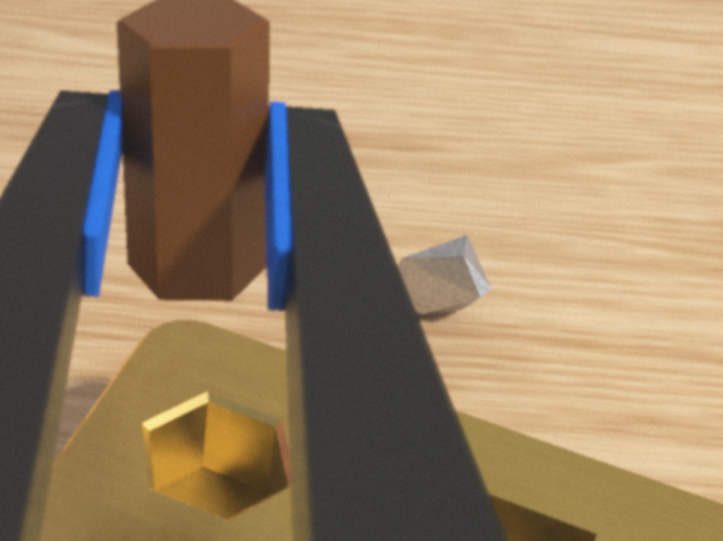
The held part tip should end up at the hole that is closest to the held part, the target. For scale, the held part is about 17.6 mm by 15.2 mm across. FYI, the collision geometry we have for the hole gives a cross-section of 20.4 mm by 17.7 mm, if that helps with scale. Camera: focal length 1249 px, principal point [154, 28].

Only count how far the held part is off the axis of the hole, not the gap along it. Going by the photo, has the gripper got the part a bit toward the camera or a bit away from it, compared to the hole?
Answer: A bit away from the camera, 1.0 mm.
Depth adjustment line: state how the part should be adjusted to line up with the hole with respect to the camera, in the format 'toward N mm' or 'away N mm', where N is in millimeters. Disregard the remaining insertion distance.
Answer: toward 1.0 mm
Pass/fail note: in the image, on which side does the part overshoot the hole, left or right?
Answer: Left
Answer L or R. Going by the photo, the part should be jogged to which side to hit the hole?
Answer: R
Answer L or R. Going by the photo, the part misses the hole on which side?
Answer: L
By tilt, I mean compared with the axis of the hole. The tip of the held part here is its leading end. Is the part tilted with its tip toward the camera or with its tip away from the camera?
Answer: It's tilted 6° with its tip toward the camera.
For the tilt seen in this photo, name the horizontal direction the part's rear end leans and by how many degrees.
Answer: Left, 5°
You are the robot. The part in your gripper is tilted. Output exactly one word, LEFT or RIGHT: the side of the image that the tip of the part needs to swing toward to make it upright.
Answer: LEFT
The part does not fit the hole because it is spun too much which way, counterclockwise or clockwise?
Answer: counterclockwise
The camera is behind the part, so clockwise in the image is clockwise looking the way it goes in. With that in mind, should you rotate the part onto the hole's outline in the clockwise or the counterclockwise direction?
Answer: Rotate it in the clockwise direction.
